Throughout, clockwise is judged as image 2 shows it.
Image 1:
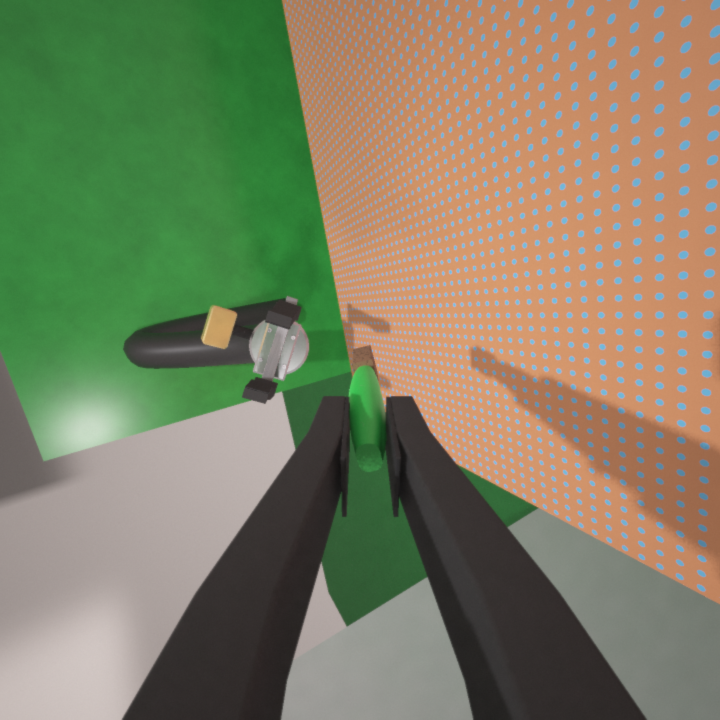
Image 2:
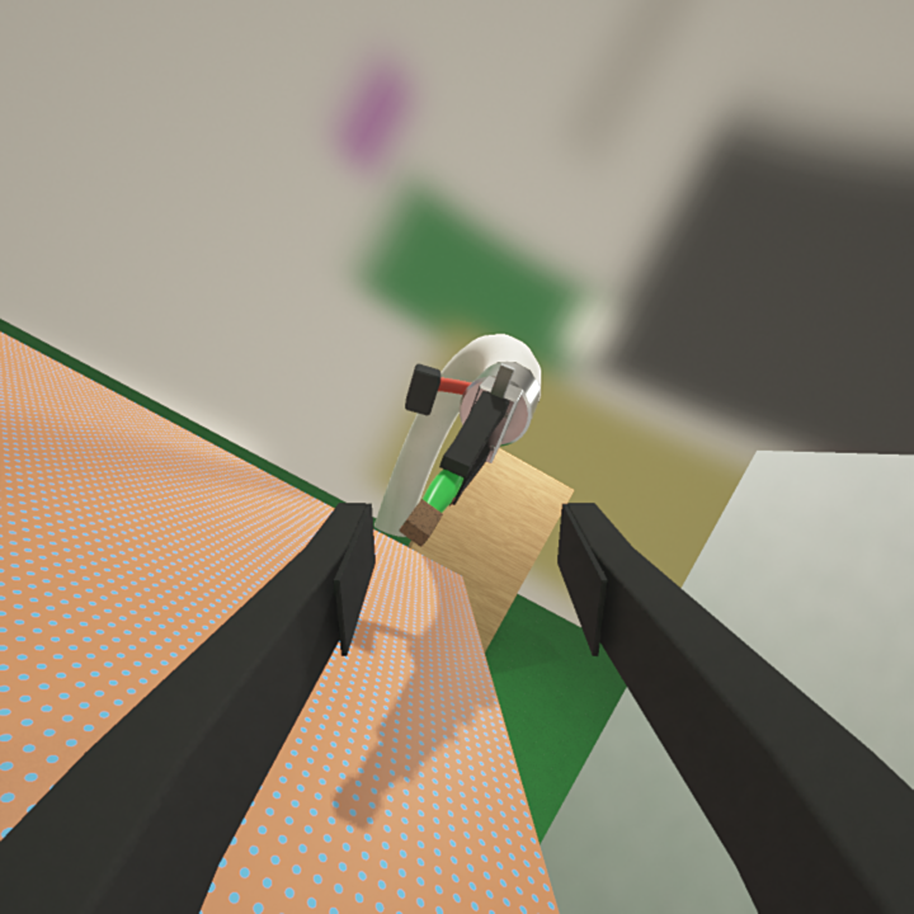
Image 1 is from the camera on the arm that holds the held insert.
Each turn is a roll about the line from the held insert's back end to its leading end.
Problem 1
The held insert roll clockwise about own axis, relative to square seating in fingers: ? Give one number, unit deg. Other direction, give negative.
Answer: 14
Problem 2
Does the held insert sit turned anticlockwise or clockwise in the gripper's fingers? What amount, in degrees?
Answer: 14° clockwise
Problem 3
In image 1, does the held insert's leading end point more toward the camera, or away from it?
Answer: away
